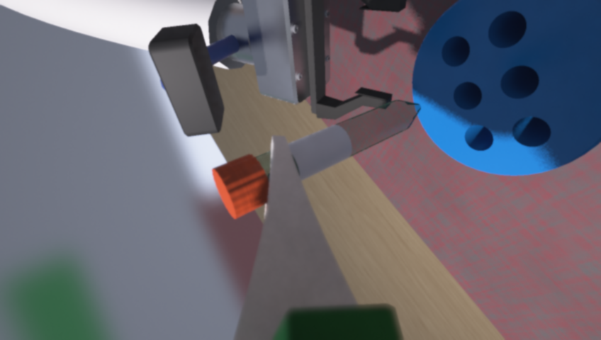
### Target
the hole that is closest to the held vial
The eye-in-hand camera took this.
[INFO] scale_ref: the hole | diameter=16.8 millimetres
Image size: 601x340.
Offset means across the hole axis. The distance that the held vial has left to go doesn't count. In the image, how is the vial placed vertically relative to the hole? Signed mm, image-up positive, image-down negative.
+5.9 mm

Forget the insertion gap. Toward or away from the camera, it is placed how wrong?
Too much toward the camera

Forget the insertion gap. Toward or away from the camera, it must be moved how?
Away from the camera
